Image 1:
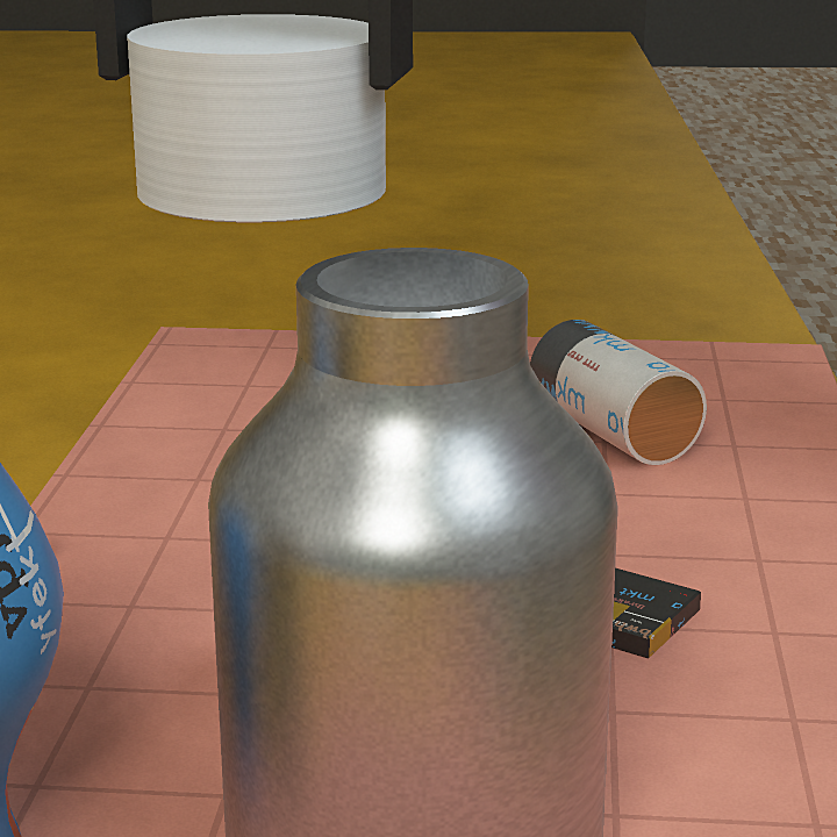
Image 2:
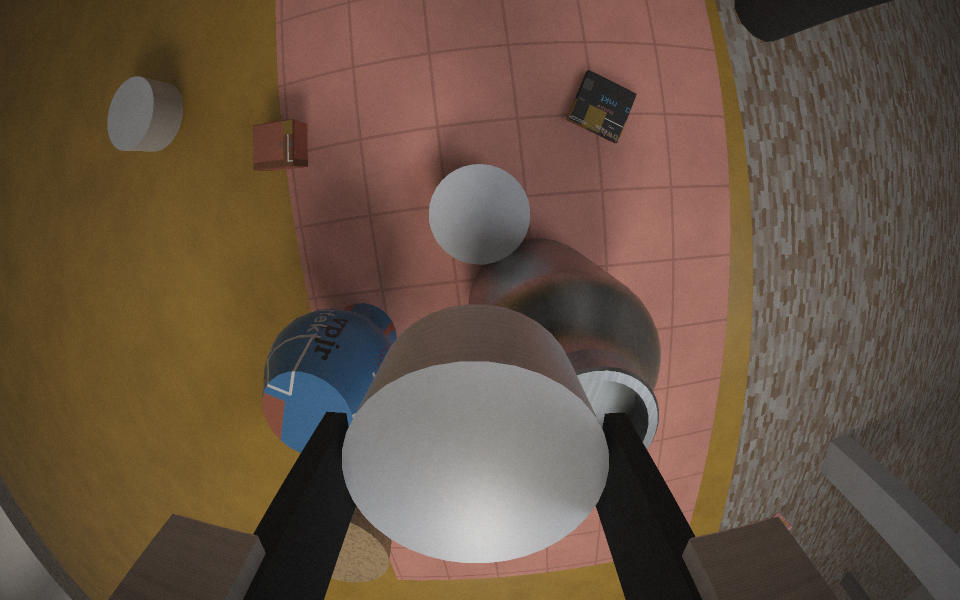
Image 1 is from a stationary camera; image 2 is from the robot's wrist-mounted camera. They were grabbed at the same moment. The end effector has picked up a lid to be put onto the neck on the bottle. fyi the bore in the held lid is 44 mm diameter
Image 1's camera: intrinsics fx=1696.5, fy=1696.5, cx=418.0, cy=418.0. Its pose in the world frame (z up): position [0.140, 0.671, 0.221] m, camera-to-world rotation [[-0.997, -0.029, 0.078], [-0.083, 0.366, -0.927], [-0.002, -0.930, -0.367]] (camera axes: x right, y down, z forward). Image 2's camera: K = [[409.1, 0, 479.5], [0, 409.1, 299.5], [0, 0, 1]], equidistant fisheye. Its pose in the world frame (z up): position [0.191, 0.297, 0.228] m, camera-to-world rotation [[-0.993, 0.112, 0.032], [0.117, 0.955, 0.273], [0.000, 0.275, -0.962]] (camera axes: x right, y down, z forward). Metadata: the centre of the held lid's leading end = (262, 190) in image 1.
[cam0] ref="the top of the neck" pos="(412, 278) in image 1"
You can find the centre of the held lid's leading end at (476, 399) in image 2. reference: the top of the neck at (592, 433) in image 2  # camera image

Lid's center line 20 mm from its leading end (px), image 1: (258, 89)
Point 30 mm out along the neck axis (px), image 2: (621, 502)
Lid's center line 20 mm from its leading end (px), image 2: (475, 448)
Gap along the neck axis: 10.5 mm
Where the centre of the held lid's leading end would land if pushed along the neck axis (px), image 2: (476, 380)
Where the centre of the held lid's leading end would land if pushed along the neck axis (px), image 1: (264, 242)
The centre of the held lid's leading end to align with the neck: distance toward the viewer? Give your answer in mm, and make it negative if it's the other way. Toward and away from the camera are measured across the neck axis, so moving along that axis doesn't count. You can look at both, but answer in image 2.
-26.9
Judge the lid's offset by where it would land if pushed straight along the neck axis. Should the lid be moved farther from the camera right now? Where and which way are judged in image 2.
Yes
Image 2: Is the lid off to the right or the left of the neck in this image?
The left
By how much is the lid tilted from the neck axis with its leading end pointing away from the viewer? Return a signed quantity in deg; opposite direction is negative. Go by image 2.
0
